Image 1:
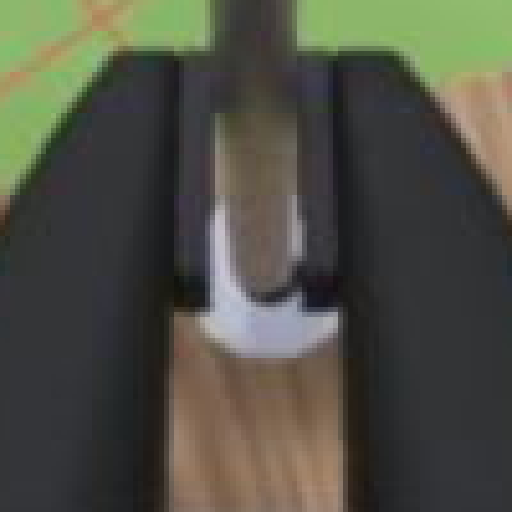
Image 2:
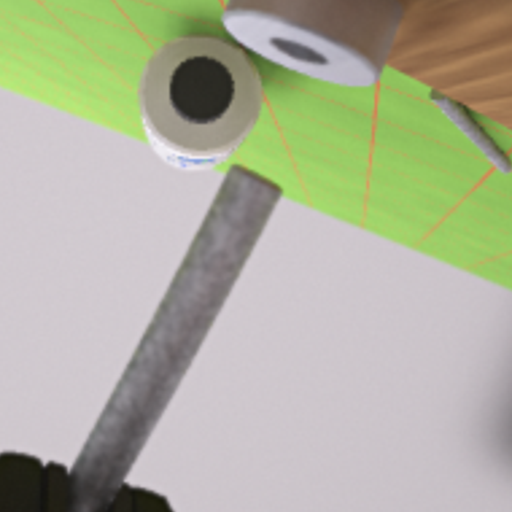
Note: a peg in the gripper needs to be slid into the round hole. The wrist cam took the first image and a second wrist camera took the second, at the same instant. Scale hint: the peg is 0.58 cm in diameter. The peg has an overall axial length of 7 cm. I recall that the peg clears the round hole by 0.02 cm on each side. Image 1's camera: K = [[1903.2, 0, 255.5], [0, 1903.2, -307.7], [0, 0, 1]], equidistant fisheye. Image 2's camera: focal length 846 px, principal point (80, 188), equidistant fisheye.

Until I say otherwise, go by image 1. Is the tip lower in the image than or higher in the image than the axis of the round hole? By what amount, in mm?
0 mm

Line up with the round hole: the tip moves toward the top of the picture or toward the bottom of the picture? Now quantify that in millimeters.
0 mm

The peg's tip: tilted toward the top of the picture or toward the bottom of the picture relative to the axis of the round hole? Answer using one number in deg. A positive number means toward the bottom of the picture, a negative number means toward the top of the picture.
12

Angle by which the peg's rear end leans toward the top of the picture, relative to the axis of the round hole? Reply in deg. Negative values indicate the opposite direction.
12
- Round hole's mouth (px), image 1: (269, 275)
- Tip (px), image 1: (261, 264)
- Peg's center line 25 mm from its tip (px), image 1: (258, 172)
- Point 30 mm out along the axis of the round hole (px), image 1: (270, 243)
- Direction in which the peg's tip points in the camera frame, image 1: [0.01, 0.56, 0.83]
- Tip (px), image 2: (258, 175)
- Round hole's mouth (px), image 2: (299, 52)
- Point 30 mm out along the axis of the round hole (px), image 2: (184, 332)
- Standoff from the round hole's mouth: 13 mm
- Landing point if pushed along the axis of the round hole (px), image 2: (305, 55)
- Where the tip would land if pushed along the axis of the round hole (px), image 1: (261, 276)

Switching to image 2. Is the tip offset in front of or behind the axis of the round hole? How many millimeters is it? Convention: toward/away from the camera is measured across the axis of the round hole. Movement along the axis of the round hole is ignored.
0 mm

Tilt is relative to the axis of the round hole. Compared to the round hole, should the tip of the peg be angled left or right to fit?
Left.
